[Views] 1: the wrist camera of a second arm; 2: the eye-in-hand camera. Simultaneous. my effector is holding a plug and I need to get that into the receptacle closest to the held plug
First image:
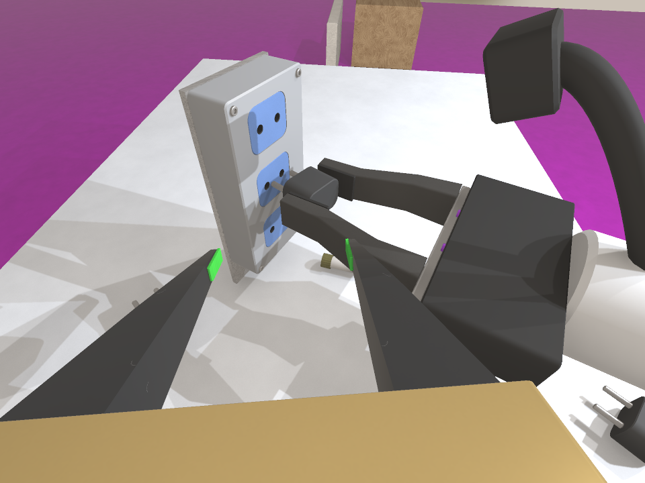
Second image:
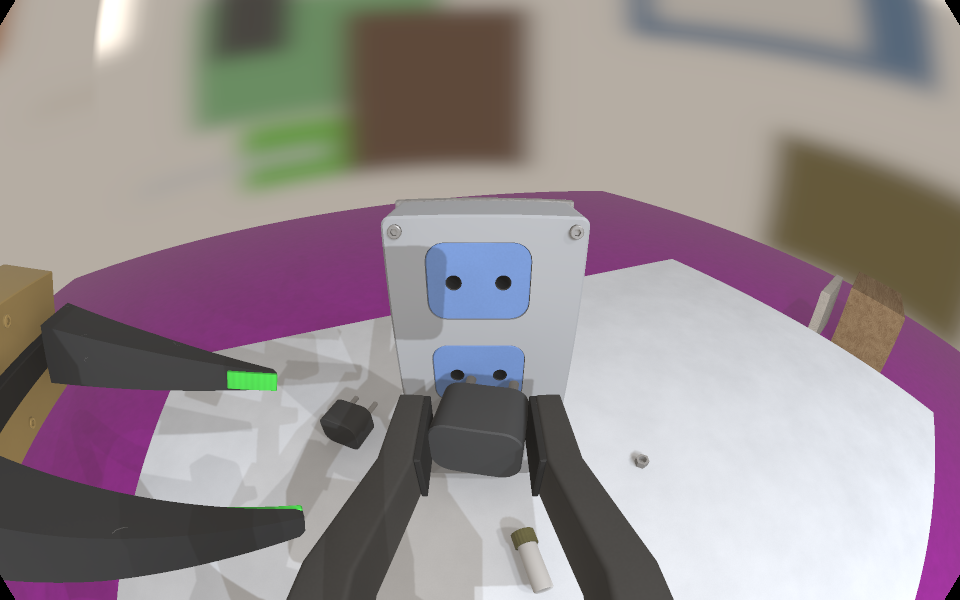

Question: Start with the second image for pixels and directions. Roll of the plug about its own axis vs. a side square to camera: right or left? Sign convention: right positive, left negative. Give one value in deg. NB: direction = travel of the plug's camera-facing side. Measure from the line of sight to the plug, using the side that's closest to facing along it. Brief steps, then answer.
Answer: Across its tip, its midline runs from (467, 377) to (518, 383)
Square to the camera, that would run from (467, 374) to (518, 386)
So it's rolled about 9° left
Answer: -9

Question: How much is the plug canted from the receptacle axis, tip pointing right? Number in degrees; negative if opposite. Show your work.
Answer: Tip at (492, 381)
30 mm back along its center line: (480, 430)
If it were straight, that would be at (495, 431)
The difference has a component of 14.7 px left
At about 2.66 px/mm, that's 14.7 / 2.66 = 5.5 mm
Its back end leans asin(5.5 / 30) = 11° that way, so its tip points right
Answer: 11

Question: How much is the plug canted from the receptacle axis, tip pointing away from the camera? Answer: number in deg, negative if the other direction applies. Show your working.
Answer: Tip at (492, 381)
30 mm back along its center line: (480, 430)
If it were straight, that would be at (495, 431)
The difference has a component of 0.5 px towards the camera
At about 1.72 px/mm, that's 0.5 / 1.72 = 0.3 mm
Its back end leans asin(0.3 / 30) = 1° that way, so its tip points away from the camera
Answer: 1

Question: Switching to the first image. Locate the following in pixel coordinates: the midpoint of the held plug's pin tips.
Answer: (281, 177)

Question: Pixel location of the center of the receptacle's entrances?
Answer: (274, 179)

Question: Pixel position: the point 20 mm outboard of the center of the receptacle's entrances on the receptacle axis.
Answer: (296, 187)

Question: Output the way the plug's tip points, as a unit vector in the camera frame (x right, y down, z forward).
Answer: [-0.76, -0.48, 0.44]

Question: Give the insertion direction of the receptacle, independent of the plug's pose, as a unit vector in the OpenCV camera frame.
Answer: [-0.87, -0.37, 0.33]

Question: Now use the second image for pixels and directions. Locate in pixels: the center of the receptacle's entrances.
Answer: (478, 375)

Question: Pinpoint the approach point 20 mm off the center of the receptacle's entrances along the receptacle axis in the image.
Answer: (478, 406)

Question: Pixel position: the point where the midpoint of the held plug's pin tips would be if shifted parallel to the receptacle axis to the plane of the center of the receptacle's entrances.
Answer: (492, 377)

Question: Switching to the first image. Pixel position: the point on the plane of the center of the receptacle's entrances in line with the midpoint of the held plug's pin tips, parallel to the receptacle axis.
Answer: (279, 176)
